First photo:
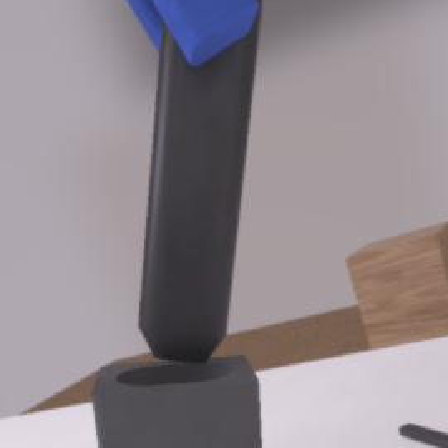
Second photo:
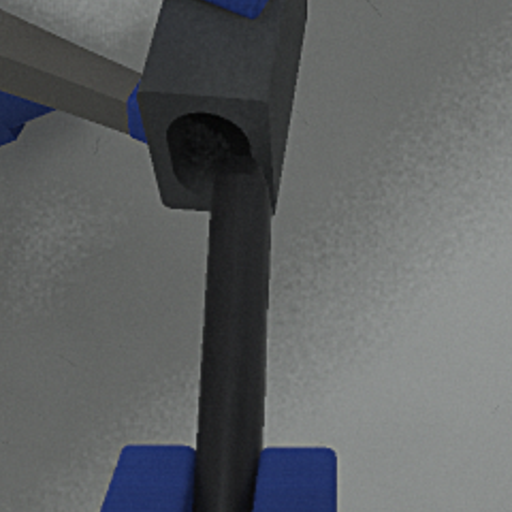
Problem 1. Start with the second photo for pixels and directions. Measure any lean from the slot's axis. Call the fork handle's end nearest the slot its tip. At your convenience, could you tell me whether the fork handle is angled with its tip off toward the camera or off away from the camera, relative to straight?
Toward
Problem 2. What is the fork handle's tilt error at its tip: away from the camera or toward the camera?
The tip is off by 9° toward the camera.
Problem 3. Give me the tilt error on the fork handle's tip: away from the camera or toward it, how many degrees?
Toward the camera, 9°
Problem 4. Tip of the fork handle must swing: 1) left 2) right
2
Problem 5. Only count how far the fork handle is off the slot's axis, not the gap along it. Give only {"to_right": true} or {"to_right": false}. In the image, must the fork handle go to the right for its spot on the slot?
{"to_right": false}
